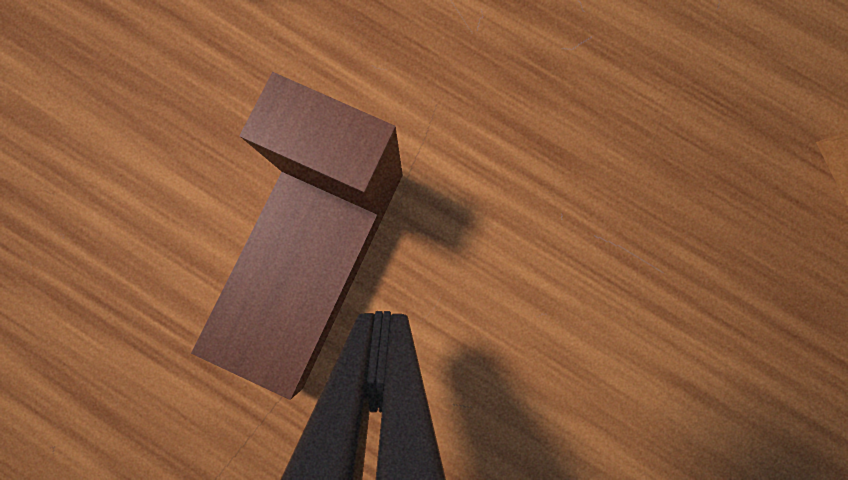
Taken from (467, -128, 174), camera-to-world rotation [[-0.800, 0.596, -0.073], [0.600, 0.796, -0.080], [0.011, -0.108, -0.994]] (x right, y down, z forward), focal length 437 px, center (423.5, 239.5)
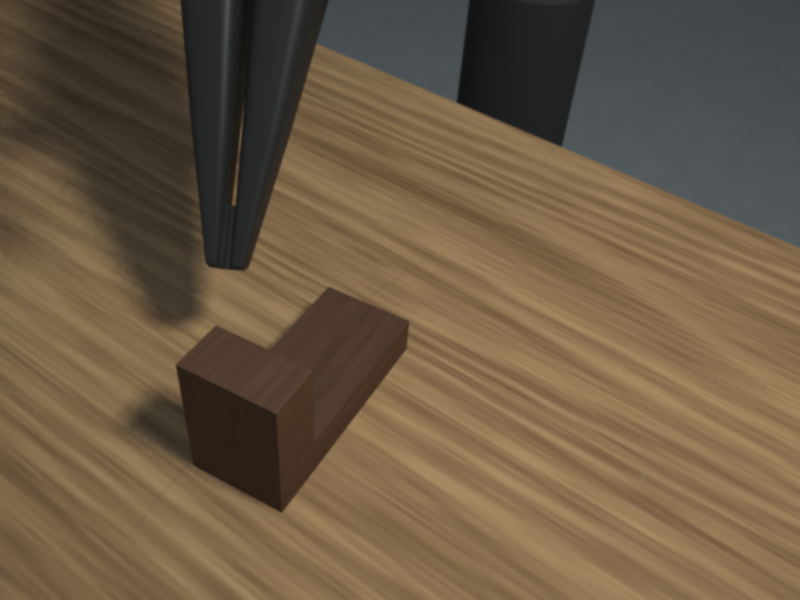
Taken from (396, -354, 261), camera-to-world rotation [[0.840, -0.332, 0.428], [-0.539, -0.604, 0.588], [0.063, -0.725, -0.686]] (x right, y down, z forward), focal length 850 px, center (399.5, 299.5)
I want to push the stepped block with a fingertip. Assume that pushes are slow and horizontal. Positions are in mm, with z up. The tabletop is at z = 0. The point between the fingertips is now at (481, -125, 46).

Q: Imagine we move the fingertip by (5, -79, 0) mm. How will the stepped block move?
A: It slides along with almost no turn.

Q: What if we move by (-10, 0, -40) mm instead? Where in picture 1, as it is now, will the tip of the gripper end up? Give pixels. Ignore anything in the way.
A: (413, 301)

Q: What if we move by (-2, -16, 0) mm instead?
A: (357, 278)

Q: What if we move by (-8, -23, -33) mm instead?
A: (371, 254)

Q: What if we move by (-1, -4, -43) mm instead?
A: (388, 305)
